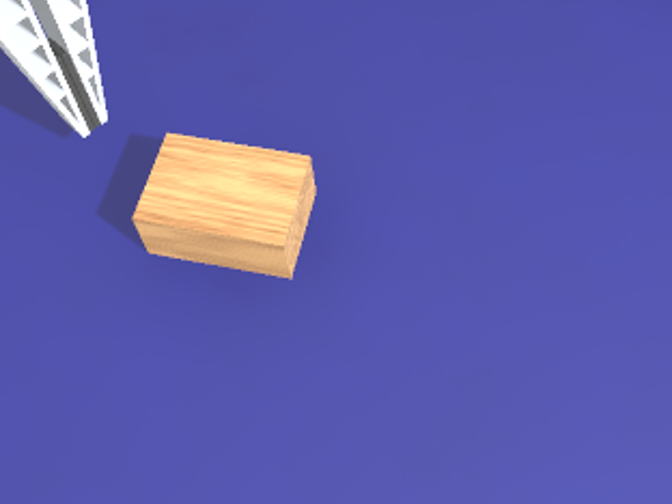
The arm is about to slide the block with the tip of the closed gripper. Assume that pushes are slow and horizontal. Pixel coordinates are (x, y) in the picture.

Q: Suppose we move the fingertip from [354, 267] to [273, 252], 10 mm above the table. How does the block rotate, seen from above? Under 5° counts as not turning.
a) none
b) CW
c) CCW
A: b
